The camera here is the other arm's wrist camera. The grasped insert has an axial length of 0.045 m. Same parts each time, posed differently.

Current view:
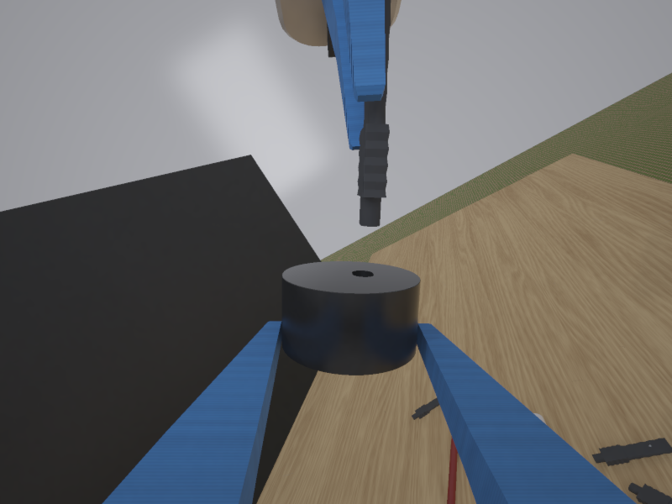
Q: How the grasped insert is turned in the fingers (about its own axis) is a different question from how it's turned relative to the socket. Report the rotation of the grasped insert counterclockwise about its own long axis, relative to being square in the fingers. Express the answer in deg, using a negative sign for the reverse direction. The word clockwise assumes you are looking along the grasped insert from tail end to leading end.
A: +2.4

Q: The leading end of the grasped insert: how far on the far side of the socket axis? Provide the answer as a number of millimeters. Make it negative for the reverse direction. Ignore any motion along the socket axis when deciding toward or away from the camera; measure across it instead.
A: -6
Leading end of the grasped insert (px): [369, 225]
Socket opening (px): [362, 273]
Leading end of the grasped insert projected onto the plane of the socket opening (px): [367, 280]
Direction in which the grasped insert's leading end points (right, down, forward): [-0.02, 0.98, 0.19]

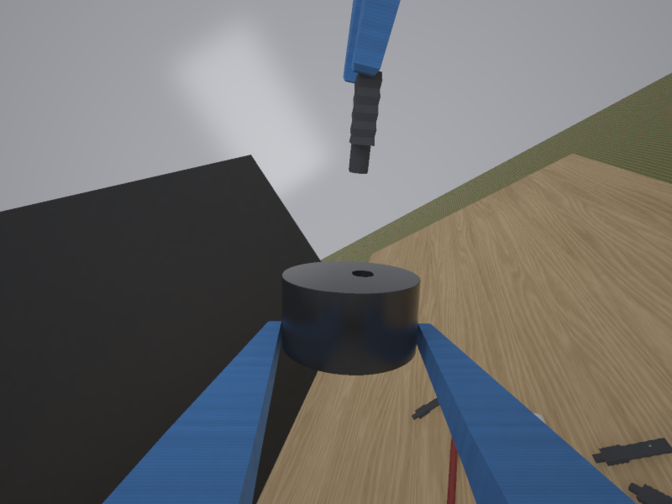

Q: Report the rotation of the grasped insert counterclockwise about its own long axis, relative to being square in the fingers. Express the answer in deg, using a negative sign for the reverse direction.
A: -4.6

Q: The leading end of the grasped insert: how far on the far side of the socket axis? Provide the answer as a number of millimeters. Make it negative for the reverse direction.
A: -1
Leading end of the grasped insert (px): [358, 172]
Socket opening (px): [362, 273]
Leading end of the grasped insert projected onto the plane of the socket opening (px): [354, 274]
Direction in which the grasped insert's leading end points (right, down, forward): [-0.08, 0.94, 0.33]

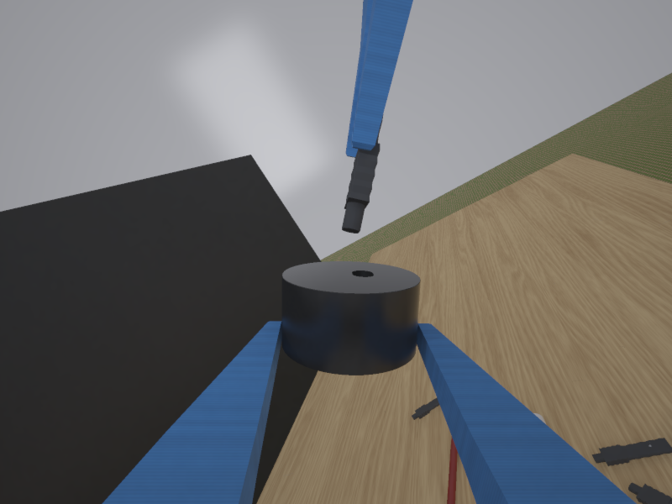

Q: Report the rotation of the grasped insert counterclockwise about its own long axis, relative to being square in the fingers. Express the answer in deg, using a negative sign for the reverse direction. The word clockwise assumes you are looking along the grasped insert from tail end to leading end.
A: -1.5

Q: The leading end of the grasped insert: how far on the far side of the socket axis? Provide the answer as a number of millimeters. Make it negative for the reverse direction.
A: 0
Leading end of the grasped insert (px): [350, 230]
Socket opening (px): [362, 273]
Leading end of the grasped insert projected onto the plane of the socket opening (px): [349, 273]
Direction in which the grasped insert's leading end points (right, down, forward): [-0.21, 0.97, -0.12]

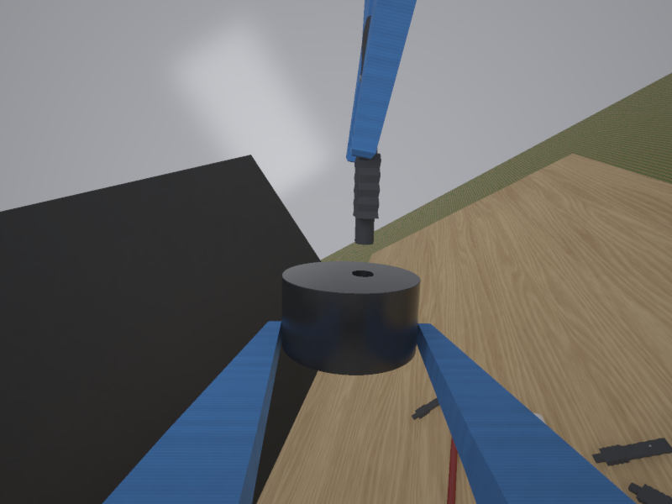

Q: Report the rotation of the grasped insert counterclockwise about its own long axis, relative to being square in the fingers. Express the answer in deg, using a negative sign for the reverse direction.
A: 0.0

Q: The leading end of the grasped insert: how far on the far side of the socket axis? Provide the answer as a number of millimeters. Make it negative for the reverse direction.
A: 0
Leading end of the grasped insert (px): [363, 243]
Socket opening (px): [362, 273]
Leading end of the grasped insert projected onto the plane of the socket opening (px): [362, 273]
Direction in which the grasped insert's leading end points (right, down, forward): [-0.02, 0.99, 0.15]

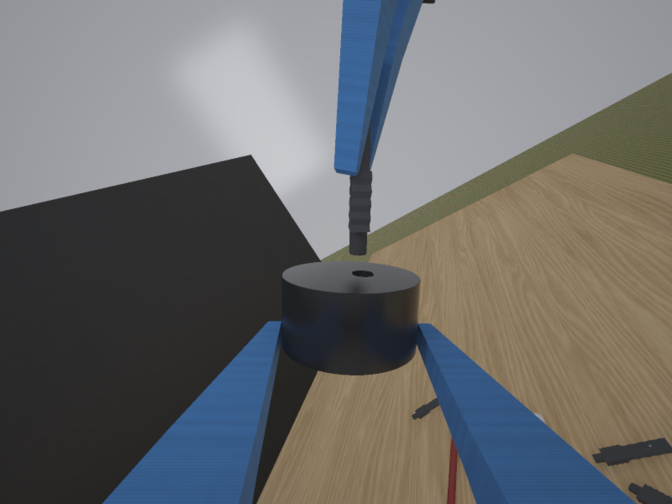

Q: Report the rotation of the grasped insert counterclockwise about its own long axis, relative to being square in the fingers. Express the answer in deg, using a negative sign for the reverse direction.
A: +15.5

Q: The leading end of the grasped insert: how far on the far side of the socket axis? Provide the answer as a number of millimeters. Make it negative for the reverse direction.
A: +4
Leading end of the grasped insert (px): [357, 253]
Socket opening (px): [362, 273]
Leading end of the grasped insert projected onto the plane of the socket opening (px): [357, 269]
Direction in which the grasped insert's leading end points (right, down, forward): [-0.02, 0.98, 0.19]

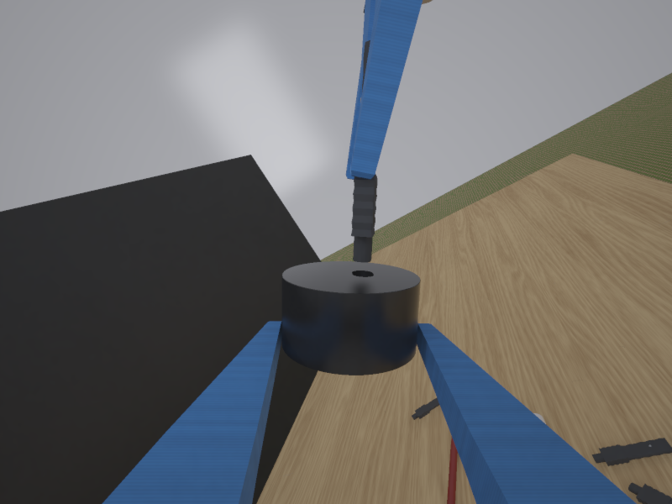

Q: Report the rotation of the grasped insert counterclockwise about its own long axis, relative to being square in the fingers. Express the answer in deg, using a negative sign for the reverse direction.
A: -11.2

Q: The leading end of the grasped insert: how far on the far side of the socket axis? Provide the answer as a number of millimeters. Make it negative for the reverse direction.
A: 0
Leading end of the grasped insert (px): [362, 260]
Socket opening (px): [362, 273]
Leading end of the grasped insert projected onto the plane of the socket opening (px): [361, 273]
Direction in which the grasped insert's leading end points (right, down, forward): [-0.04, 0.99, 0.12]

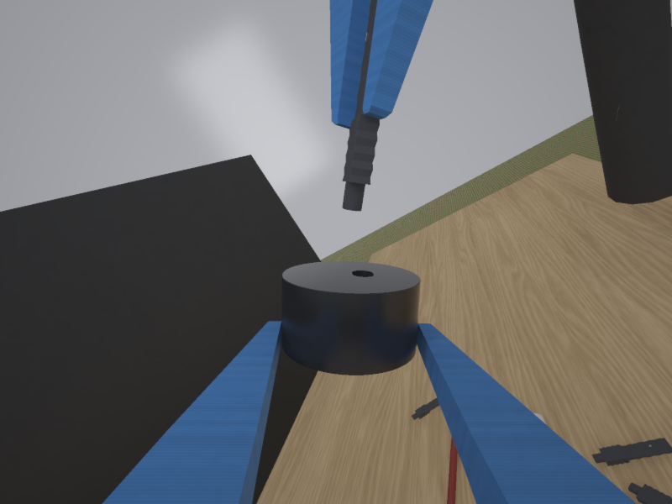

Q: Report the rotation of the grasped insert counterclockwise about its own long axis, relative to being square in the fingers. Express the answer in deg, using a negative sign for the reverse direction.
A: -20.5

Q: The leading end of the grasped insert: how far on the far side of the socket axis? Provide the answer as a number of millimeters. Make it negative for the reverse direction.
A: -1
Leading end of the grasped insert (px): [351, 209]
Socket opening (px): [362, 273]
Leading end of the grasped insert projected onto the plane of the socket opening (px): [349, 273]
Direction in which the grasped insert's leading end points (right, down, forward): [-0.13, 0.97, 0.19]

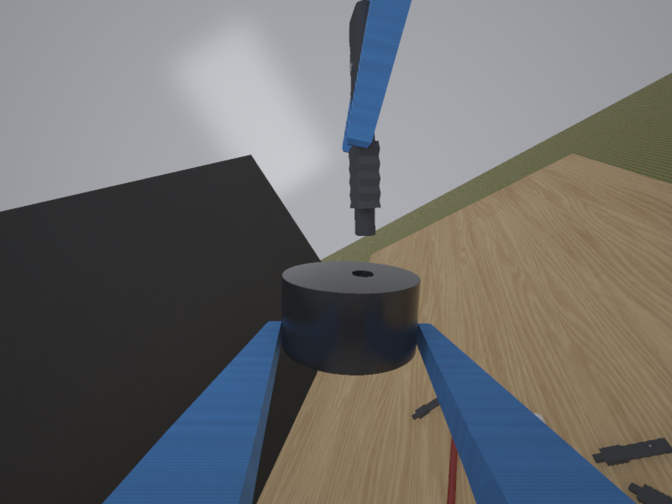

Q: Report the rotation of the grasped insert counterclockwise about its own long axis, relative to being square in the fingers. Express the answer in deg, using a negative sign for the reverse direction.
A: +6.0

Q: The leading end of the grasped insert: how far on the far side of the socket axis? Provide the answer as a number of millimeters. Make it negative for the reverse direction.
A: -2
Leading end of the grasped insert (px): [365, 234]
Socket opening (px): [362, 273]
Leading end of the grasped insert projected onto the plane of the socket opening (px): [363, 275]
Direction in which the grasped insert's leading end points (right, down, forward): [0.04, 0.99, 0.13]
